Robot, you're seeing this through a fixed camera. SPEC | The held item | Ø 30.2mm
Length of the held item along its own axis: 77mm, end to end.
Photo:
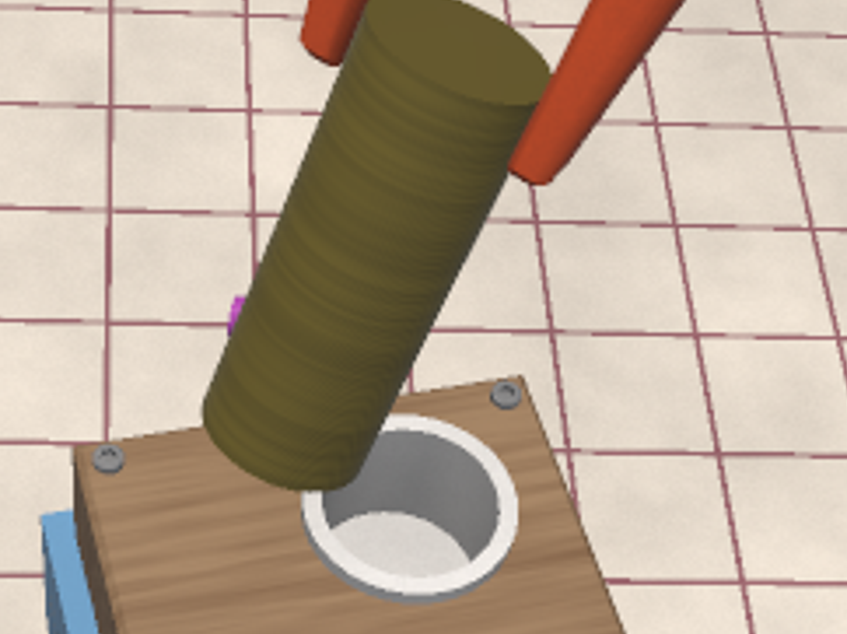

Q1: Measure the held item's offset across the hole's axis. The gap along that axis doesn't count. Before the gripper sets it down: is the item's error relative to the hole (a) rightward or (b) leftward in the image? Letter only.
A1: b

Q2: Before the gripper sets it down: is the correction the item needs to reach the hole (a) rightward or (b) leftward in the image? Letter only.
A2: a

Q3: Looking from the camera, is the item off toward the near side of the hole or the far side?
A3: Far side

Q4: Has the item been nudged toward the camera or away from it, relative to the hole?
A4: Away from it

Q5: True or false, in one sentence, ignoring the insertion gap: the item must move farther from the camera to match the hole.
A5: False, it must not move farther from the camera.

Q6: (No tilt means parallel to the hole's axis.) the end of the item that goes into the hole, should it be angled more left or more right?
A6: right

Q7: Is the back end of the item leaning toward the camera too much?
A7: No

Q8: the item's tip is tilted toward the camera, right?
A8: yes

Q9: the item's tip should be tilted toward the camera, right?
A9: no
